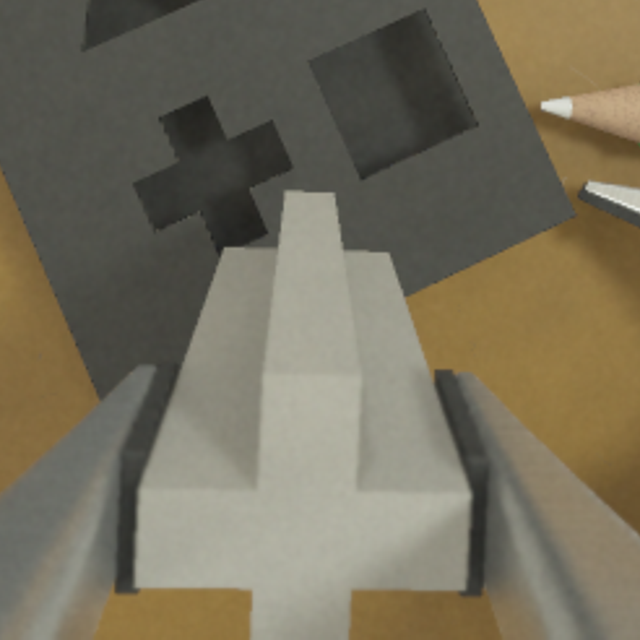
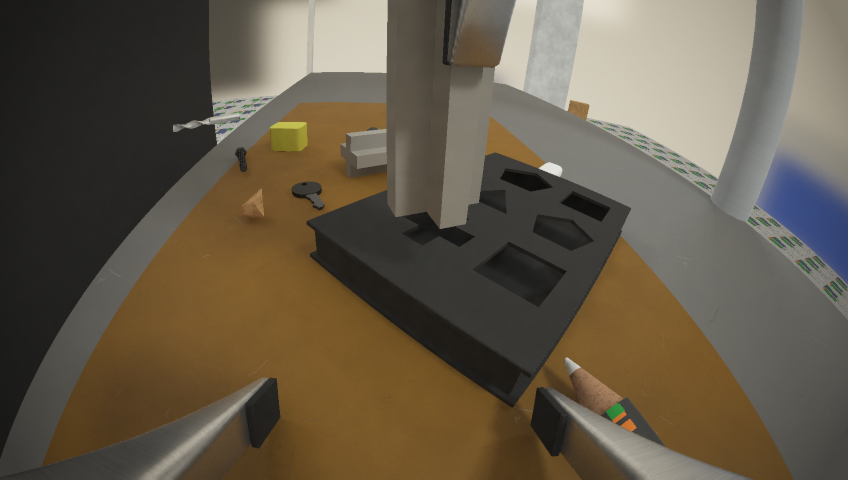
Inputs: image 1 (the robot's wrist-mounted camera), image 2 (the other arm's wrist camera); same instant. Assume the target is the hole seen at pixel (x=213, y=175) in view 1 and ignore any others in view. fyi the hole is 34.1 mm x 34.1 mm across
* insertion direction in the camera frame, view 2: [-0.09, 0.83, 0.55]
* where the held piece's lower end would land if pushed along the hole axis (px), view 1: [307, 243]
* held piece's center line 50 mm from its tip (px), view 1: [305, 417]
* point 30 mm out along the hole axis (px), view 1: [190, 200]
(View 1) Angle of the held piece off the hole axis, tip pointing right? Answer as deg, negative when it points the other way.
-1
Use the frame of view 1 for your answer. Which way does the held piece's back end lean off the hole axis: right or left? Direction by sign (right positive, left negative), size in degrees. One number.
1
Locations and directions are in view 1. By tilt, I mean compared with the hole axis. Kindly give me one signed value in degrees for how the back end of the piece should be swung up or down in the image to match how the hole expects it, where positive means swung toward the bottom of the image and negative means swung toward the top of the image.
-4°
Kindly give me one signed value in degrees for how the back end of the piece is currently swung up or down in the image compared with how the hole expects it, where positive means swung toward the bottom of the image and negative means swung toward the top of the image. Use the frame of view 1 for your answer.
+4°
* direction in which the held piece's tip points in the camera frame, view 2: [-0.04, 0.81, 0.59]
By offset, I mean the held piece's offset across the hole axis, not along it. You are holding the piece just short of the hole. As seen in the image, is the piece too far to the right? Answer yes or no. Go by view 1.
Yes
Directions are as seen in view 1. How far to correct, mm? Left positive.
21.2 mm
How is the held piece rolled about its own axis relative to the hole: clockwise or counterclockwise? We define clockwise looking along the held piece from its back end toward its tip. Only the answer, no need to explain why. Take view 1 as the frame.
clockwise
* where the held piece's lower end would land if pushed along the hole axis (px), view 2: [427, 258]
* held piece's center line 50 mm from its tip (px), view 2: [442, 58]
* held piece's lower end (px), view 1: [305, 274]
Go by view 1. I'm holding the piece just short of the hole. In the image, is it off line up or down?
down
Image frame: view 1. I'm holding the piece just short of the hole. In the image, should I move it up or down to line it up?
up
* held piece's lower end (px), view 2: [433, 203]
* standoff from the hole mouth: 24.3 mm
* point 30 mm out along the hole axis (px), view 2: [445, 164]
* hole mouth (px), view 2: [437, 225]
